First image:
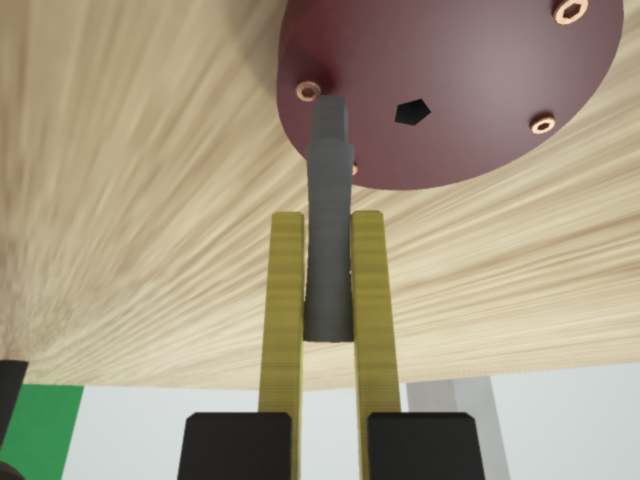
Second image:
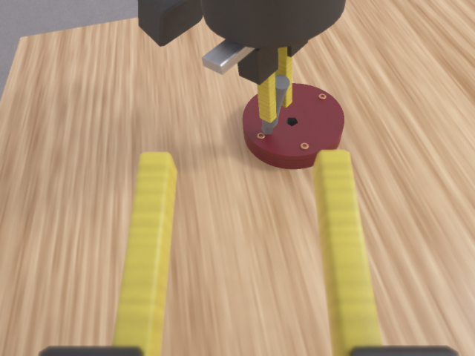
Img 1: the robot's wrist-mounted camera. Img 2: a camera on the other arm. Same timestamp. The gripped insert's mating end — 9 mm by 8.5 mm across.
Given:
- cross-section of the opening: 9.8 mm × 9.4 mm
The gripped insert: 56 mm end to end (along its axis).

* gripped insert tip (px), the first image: (330, 104)
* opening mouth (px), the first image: (411, 113)
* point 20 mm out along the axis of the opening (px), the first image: (421, 175)
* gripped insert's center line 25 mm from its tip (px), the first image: (329, 202)
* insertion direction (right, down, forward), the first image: [-0.01, -0.90, 0.43]
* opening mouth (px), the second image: (291, 121)
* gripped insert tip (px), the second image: (267, 130)
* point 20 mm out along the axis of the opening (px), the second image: (293, 102)
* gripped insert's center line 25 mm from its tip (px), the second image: (272, 110)
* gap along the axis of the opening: 4.0 mm
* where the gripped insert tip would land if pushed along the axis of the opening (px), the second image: (267, 133)
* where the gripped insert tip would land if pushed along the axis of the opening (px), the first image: (330, 92)

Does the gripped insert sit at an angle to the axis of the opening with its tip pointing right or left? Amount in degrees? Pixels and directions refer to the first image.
right, 4.1 degrees

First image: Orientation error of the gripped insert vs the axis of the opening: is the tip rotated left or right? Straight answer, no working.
right

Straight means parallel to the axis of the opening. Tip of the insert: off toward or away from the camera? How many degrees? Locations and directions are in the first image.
Toward, 12.9°

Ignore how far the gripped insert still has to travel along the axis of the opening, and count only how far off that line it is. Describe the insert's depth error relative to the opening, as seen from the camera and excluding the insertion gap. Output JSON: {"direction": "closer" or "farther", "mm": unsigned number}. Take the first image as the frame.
{"direction": "closer", "mm": 11.3}

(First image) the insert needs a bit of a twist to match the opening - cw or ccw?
ccw

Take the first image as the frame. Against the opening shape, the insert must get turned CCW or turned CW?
CCW

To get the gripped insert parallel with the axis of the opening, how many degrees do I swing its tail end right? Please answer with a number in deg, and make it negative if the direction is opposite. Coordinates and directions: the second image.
-9.8

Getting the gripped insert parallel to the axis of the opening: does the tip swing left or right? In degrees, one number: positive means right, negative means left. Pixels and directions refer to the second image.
9.8
